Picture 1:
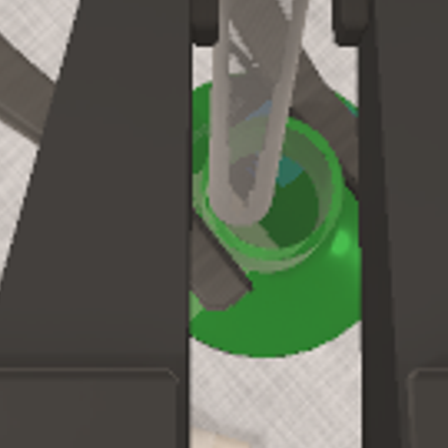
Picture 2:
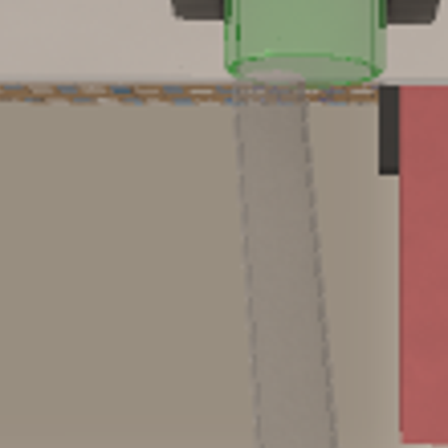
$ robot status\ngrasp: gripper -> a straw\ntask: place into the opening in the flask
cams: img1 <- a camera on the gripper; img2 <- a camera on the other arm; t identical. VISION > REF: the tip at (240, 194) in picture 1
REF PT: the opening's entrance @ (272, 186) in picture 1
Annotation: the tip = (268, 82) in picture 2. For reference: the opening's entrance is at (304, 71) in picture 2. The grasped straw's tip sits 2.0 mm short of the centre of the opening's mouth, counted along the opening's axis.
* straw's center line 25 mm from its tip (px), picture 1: (245, 143)
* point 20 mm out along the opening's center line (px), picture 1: (278, 169)
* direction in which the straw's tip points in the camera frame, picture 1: [-0.01, 0.46, 0.89]
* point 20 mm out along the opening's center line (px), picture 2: (301, 221)
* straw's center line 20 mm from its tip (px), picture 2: (280, 233)
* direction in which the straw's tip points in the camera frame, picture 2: [-0.11, -0.93, 0.36]
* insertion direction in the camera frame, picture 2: [0.01, -0.97, 0.26]
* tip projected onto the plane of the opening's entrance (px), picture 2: (268, 68)
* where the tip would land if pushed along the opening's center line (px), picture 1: (239, 195)

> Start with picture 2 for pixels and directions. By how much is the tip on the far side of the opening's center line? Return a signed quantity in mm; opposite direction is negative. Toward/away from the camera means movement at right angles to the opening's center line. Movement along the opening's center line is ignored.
-2

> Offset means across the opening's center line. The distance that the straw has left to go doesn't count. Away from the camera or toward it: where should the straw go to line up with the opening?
Away from it

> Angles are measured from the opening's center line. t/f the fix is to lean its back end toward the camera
false

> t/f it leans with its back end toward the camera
true
